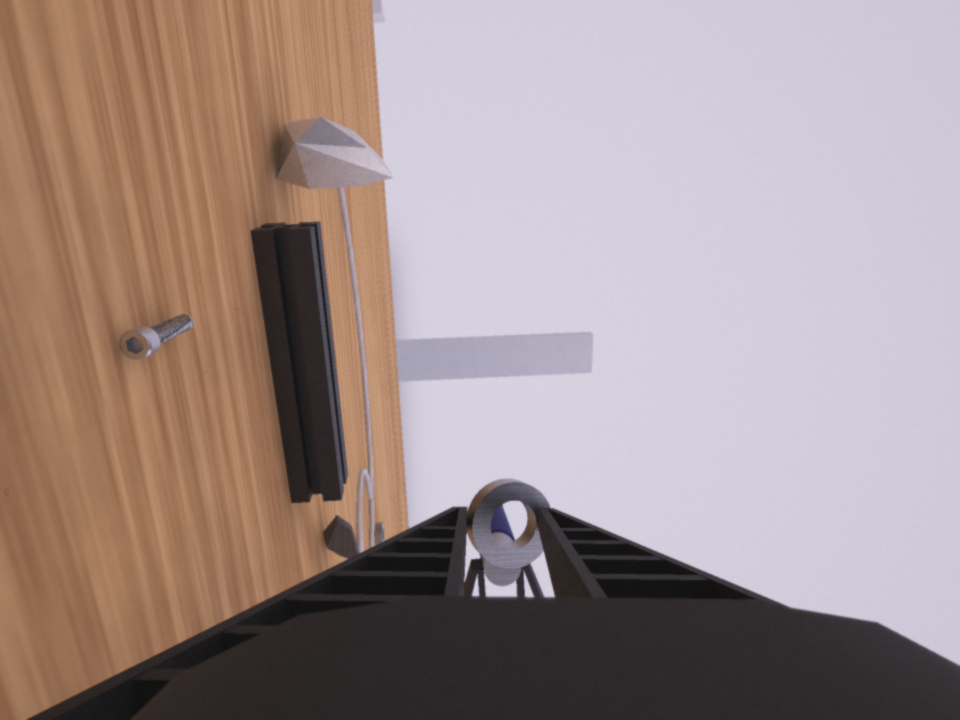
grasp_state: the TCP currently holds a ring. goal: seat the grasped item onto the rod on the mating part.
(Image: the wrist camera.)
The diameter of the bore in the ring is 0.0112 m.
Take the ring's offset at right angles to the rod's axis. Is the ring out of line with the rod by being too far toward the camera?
Yes
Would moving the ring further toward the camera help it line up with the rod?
No
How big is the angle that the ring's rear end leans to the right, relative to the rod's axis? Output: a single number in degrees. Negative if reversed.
14
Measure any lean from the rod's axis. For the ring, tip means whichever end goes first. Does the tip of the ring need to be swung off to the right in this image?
Yes.
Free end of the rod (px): [502, 567]
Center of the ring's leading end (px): [505, 519]
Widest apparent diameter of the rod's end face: 38 px
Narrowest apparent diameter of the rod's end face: 37 px
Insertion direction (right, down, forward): [-0.04, 0.03, 1.00]
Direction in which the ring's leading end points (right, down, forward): [-0.29, 0.03, 0.96]
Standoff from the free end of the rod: 5.2 mm
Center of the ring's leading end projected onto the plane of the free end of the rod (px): [503, 514]
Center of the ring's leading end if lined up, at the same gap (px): [504, 574]
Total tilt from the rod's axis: 14°
